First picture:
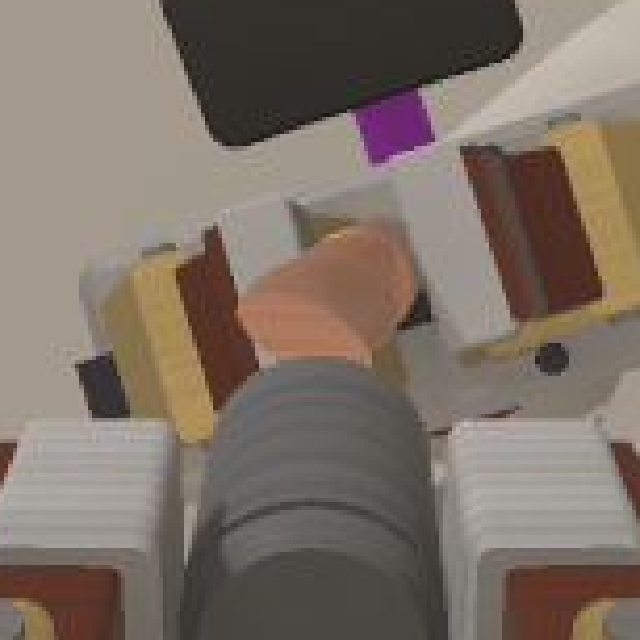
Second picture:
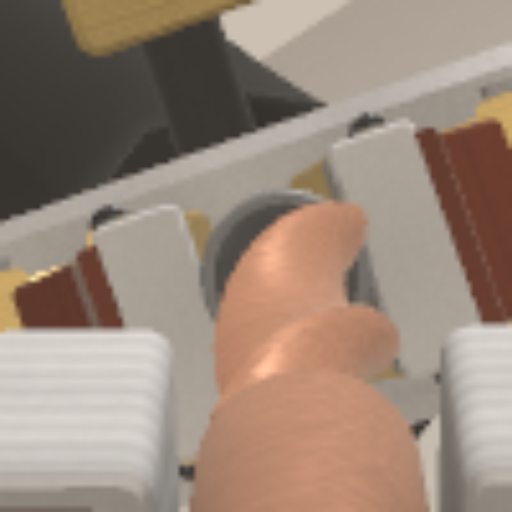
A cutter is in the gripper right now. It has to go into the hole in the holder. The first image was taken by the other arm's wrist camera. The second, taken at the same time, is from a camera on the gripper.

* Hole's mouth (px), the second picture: (286, 275)
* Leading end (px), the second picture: (306, 265)
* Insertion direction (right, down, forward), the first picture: [-0.02, 0.38, -0.93]
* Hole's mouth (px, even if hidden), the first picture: (319, 456)
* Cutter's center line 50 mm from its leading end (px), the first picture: (356, 286)
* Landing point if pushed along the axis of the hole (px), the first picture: (296, 456)
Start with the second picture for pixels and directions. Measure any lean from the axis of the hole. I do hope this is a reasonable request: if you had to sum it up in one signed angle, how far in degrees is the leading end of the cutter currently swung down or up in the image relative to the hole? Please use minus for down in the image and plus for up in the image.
+14°
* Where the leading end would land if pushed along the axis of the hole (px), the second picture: (303, 269)
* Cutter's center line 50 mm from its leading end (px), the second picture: (308, 483)
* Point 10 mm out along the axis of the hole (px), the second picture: (286, 274)
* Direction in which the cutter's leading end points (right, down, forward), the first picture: [-0.11, 0.15, -0.98]
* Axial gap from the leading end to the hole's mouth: 23.8 mm
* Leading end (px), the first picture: (304, 336)
